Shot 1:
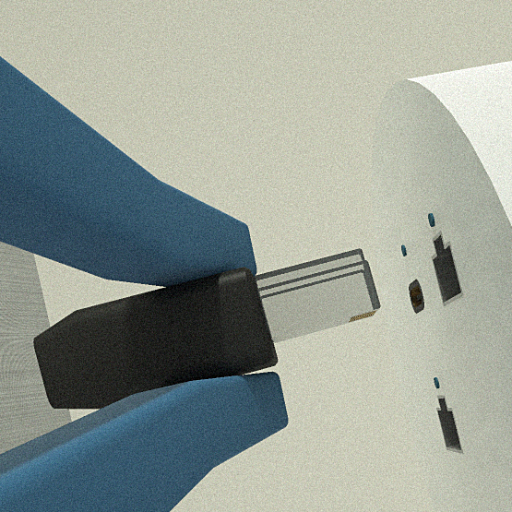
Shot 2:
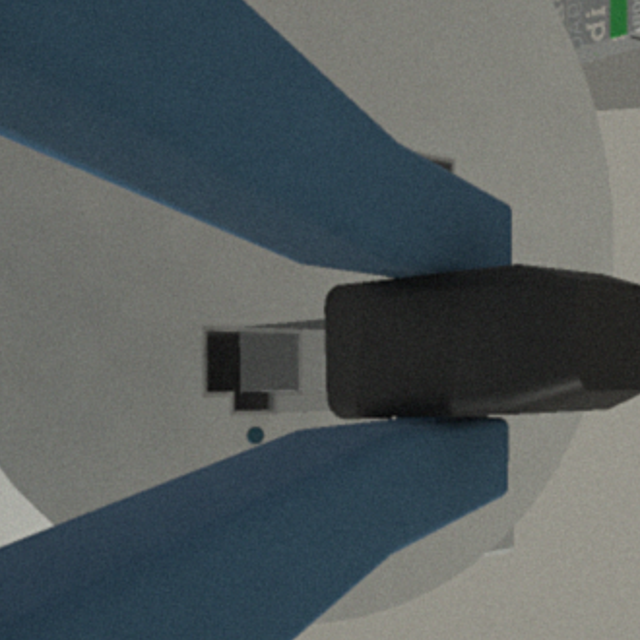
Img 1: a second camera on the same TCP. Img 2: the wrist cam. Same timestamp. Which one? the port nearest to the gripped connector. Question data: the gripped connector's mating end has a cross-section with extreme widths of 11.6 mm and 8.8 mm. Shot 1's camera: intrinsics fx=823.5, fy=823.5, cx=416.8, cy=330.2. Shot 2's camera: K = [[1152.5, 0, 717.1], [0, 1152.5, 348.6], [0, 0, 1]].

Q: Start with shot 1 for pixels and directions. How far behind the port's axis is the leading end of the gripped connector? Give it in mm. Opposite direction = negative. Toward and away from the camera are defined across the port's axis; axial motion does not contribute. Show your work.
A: Shot 1: leading end at (371, 289), port at (446, 275)
Shot 2: leading end at (286, 359), port at (254, 361)
Let g be the gap along the axis, d the offset away from shot 1's camera, and s the offset downward in shot 1
s ≈ -0.4 mm
In shot 1 it looks 10.5 mm out along the axis: 0.97 g + 0.25 d = 10.5
In shot 2 it looks 3.1 mm out along the axis: 0.57 g + 0.82 d + 0.1 s = 3.1
Solving: g = 12.0 mm, d = -4.5 mm
So: -4.5
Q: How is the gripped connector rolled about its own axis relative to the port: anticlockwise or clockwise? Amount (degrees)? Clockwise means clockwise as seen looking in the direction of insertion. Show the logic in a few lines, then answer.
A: Across its leading end, its midline runs from (362, 258) to (380, 319)
Matched to the port, that would run from (362, 258) to (380, 319)
So it's rolled about 0°
So: 0°
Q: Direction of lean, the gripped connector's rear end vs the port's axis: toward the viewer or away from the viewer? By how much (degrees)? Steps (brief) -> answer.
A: If it were straight, the gripped connector would be seen about 81° from end-on
It's seen about 84° from end-on
Its rear end leans 84 - 81 = 3° away from the viewer, so its leading end points toward the viewer
So: 3° away
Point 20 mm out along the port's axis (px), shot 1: (312, 305)
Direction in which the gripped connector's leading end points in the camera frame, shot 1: [0.95, -0.27, 0.14]
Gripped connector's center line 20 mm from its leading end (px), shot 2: (425, 350)
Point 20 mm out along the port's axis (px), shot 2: (371, 359)
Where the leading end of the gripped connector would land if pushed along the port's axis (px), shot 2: (218, 361)
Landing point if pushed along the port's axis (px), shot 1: (453, 270)
